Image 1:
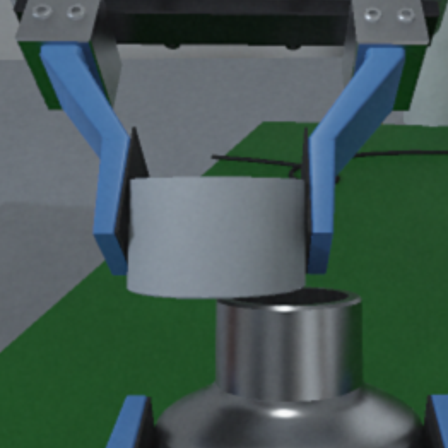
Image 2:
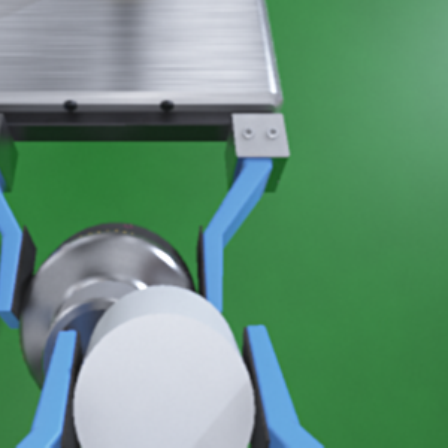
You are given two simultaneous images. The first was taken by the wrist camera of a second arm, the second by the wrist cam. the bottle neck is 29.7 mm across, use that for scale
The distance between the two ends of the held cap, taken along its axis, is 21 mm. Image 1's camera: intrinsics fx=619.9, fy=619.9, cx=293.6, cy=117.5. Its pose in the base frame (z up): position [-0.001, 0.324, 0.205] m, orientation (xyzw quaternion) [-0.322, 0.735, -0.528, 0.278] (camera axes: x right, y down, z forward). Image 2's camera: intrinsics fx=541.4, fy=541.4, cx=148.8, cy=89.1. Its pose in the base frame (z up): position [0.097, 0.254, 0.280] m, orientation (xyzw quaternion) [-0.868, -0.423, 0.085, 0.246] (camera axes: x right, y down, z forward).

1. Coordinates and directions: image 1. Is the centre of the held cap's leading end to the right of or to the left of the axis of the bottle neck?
left
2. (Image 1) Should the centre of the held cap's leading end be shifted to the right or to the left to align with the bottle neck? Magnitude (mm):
14.6 mm right
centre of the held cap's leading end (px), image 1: x=217, y=285
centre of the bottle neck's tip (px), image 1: x=289, y=295
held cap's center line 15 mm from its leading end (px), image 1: x=218, y=211
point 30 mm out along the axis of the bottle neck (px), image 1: x=289, y=149
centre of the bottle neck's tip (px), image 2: x=102, y=361
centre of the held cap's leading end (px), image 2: x=162, y=362
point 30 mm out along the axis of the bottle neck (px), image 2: x=86, y=427
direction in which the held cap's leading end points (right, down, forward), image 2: [0.01, 0.09, 1.00]
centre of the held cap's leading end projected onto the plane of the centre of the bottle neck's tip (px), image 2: x=162, y=359
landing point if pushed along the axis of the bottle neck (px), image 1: x=217, y=295
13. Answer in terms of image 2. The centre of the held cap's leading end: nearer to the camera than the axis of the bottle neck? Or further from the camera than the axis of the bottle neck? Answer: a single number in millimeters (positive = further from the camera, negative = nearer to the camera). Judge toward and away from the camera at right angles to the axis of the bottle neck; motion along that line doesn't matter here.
-2.1
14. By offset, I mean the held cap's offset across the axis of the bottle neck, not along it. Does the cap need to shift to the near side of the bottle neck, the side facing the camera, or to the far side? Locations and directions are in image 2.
far
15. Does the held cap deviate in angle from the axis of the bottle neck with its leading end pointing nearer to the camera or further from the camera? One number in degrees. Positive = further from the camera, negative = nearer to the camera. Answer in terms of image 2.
0
